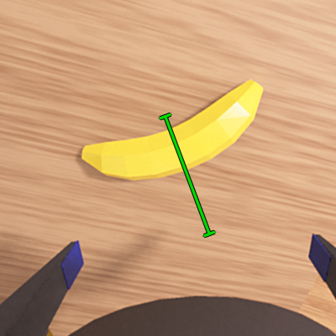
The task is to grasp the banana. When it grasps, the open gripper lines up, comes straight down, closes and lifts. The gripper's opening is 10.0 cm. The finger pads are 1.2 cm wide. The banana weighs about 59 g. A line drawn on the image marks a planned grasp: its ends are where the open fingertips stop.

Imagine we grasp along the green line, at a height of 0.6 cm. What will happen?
It's held firmly, and lifts cleanly.
